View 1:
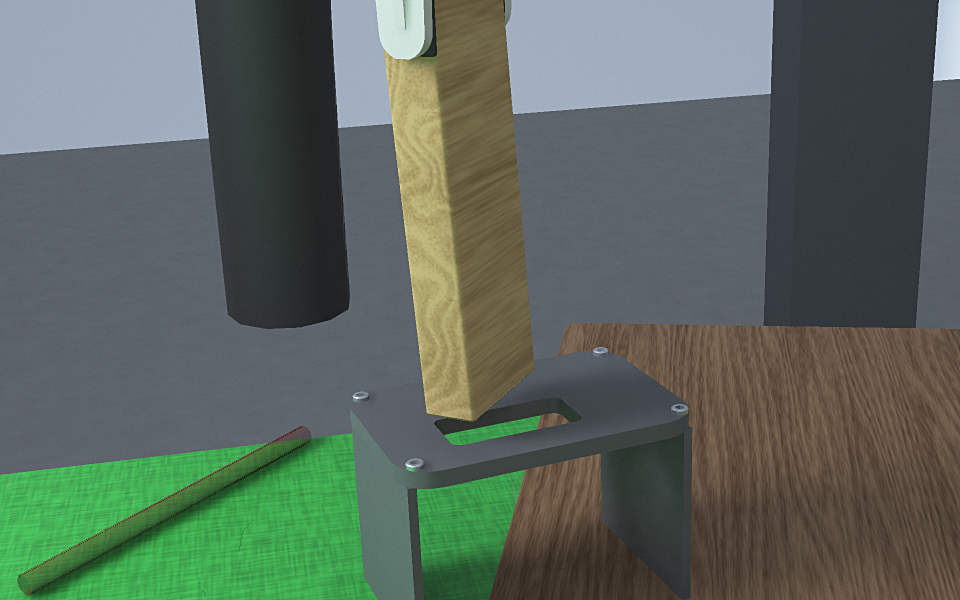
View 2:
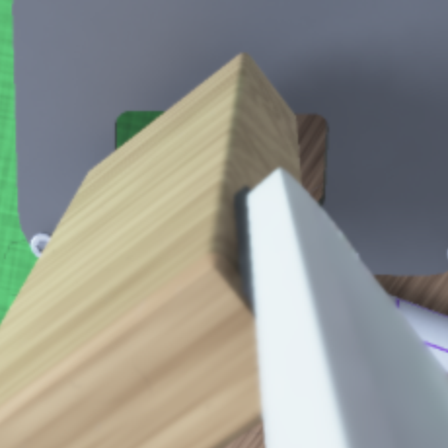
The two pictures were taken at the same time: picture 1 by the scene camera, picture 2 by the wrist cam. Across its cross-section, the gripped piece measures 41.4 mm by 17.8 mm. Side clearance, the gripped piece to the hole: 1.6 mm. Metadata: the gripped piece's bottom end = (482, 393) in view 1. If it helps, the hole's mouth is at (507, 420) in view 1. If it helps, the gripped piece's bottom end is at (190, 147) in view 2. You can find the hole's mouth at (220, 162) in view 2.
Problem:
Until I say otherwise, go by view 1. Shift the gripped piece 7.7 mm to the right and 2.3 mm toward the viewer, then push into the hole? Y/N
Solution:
No. Swing the gripped piece's tail end 3° to the right, pivoting on its tip. Turn it 39° clockwise, as seen from its tail end. Then make that move, and guide it straight in.
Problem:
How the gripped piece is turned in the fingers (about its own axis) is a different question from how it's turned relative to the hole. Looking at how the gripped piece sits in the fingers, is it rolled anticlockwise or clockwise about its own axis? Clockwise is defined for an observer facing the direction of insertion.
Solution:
clockwise
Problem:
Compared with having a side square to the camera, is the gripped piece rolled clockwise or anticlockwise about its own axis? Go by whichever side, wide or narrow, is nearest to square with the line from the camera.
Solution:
clockwise
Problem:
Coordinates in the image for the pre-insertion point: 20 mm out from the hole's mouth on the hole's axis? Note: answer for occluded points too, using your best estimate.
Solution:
(505, 362)
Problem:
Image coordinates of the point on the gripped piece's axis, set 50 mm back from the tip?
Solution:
(467, 245)
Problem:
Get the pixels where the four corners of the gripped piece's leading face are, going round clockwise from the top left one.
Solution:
(430, 415), (490, 366), (531, 372), (473, 422)
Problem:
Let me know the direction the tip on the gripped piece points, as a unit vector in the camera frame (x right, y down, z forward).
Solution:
[0.09, 0.93, 0.35]
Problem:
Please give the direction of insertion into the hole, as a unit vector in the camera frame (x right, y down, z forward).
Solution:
[0.04, 0.94, 0.33]
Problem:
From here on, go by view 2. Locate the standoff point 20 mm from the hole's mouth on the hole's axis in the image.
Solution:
(222, 184)
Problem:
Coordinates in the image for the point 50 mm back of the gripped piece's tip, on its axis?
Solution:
(172, 211)
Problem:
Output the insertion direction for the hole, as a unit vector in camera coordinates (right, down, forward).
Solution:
[0.02, -0.35, 0.94]
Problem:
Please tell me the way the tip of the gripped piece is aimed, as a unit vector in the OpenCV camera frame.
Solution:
[0.07, -0.35, 0.93]
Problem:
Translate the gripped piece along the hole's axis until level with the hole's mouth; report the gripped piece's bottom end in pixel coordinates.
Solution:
(191, 138)
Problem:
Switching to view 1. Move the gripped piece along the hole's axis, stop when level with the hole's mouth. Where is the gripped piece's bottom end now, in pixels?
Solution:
(483, 418)
